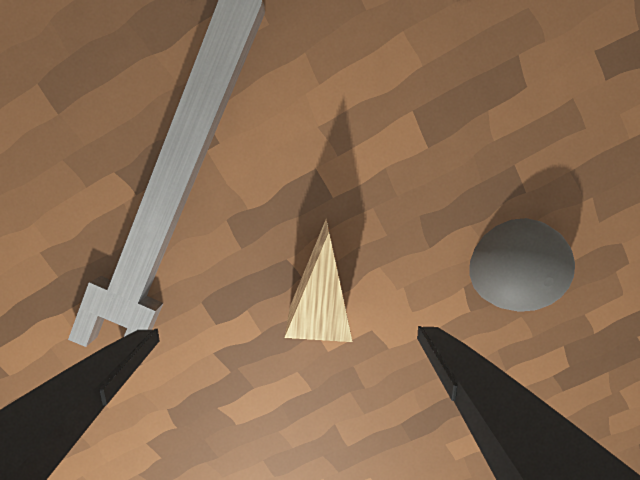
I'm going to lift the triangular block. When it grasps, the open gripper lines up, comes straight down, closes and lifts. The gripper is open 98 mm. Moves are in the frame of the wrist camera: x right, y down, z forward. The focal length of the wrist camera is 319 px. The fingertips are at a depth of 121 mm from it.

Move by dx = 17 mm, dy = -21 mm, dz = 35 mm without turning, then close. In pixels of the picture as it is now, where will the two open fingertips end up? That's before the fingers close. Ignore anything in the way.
(229, 270) and (429, 269)

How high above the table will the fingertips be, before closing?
31 mm

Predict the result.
It's held firmly, and lifts cleanly.

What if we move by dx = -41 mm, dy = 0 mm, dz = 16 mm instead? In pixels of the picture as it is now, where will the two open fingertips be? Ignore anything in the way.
(82, 323) and (310, 321)

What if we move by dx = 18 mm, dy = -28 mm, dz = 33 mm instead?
(230, 255) and (432, 254)

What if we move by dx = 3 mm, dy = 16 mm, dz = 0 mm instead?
(167, 377) and (426, 374)

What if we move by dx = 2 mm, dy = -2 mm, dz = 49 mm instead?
(210, 303) and (393, 302)

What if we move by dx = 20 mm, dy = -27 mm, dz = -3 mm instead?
(210, 265) and (475, 263)

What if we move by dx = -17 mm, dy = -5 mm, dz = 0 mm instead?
(113, 320) and (372, 317)

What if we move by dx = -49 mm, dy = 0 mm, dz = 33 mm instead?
(91, 314) and (294, 312)
